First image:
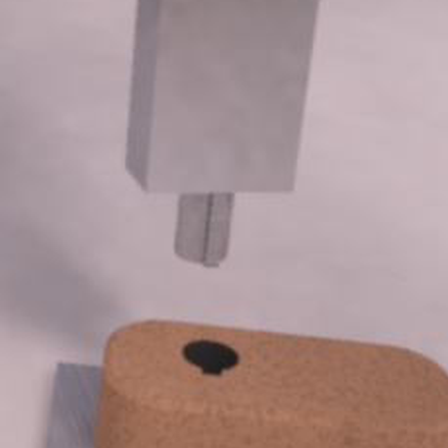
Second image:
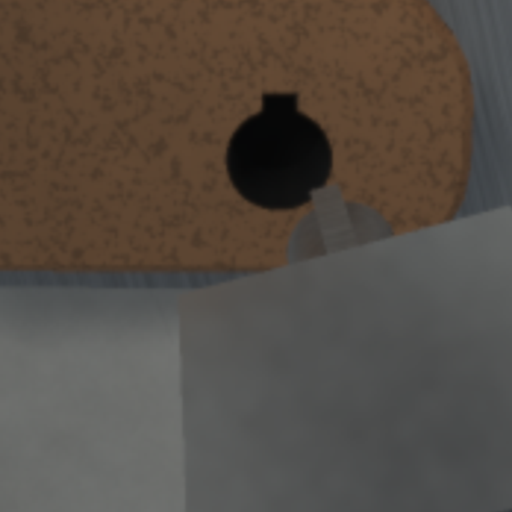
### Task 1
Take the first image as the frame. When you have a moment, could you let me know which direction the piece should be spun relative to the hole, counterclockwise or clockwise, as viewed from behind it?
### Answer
Clockwise
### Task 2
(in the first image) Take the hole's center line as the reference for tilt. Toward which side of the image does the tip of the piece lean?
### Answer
Right
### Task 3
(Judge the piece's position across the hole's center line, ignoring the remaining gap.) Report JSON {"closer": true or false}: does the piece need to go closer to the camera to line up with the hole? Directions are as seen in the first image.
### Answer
{"closer": true}
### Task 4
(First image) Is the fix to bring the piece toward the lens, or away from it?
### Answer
Toward the lens, 2 mm.
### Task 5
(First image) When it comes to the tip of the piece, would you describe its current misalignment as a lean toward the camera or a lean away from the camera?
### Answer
Toward
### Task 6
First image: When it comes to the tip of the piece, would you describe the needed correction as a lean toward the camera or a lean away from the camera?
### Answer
Away
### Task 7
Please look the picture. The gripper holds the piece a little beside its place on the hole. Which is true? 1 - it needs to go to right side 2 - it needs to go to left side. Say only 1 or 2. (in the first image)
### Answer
1
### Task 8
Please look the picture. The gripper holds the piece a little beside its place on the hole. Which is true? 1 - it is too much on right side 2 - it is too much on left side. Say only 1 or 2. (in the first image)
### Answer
2
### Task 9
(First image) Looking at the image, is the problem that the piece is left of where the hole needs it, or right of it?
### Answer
It's left of it.
